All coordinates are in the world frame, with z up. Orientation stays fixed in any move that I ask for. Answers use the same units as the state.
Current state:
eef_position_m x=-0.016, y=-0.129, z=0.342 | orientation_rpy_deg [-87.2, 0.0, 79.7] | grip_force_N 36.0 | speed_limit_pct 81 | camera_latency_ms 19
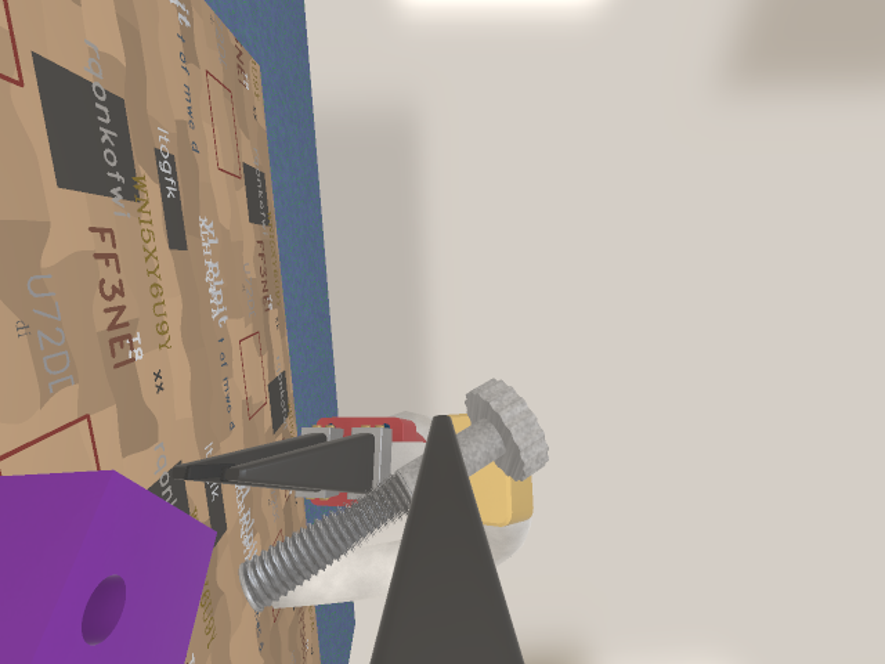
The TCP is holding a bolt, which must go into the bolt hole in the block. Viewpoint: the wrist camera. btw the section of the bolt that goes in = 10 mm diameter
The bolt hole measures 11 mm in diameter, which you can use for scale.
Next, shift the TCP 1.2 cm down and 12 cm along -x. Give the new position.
x=-0.136, y=-0.129, z=0.330
